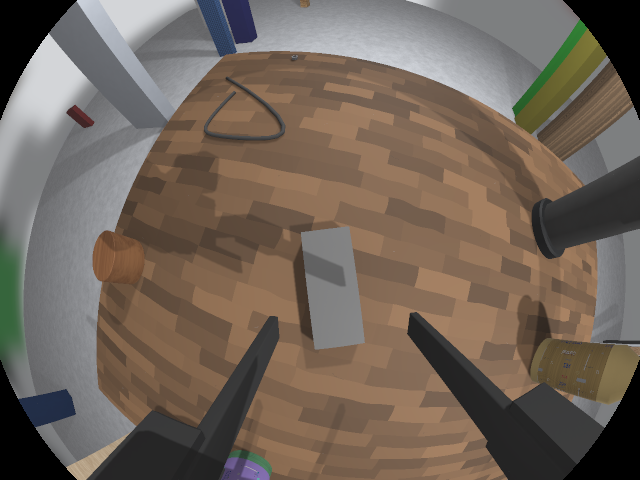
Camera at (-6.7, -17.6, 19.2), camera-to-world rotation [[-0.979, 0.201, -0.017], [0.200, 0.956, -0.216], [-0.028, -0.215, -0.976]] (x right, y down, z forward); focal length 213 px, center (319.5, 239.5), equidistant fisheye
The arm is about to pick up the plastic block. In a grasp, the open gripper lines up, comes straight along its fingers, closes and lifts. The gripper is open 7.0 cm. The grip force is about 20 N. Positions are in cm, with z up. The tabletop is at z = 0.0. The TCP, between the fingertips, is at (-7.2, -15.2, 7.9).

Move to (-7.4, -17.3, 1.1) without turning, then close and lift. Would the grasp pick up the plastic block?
Yes
